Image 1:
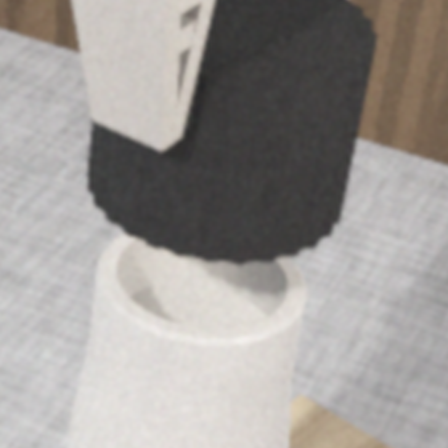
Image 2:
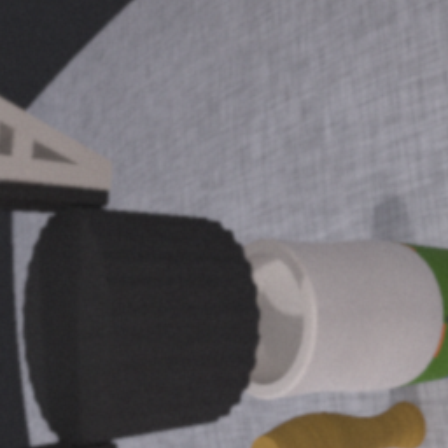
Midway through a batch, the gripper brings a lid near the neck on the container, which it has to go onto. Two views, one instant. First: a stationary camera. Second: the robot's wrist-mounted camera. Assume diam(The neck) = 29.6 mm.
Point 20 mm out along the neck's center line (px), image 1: [220, 153]
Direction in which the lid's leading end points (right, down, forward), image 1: [-0.09, 0.83, 0.56]
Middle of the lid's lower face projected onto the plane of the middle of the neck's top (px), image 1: [202, 274]
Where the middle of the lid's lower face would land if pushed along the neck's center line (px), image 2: [258, 318]
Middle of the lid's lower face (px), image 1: [214, 189]
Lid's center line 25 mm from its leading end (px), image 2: [62, 326]
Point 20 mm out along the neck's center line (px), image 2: [167, 323]
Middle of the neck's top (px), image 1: [202, 275]
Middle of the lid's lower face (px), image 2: [196, 320]
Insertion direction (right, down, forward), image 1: [-0.08, 0.83, 0.56]
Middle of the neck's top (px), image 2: [258, 319]
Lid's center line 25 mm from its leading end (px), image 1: [239, 22]

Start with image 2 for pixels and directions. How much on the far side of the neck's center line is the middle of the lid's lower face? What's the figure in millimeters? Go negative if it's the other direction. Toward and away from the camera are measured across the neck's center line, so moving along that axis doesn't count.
0.1
